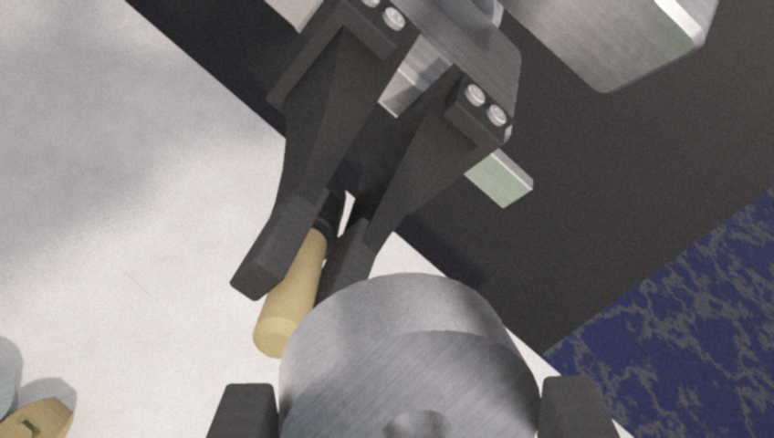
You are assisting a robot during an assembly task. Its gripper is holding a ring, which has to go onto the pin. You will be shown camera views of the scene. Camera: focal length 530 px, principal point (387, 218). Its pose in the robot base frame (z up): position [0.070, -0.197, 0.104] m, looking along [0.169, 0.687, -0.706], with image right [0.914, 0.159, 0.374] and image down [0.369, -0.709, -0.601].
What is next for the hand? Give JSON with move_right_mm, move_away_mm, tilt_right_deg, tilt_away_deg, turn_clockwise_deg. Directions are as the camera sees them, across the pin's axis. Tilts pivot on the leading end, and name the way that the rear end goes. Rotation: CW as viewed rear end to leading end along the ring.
{"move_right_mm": -18.4, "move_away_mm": 4.6, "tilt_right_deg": -11, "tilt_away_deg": 1, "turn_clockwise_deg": 0}
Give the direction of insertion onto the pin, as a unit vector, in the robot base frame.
[0.00, 0.93, -0.37]
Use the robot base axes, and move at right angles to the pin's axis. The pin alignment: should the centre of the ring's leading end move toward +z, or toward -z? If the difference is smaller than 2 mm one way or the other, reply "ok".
-z
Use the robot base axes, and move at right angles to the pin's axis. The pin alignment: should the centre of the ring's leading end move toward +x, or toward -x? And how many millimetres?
-x, 17 mm
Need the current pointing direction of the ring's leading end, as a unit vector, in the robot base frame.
[-0.18, 0.89, -0.43]
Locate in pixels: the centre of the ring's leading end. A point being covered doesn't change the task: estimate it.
(395, 369)
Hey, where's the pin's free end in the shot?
(276, 345)
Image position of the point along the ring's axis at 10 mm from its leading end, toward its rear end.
(410, 422)
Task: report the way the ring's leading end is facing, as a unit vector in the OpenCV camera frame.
[-0.18, -0.44, 0.88]
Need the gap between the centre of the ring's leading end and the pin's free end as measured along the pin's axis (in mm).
7 mm
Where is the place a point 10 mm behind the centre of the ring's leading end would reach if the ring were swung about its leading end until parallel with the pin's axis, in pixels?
(395, 422)
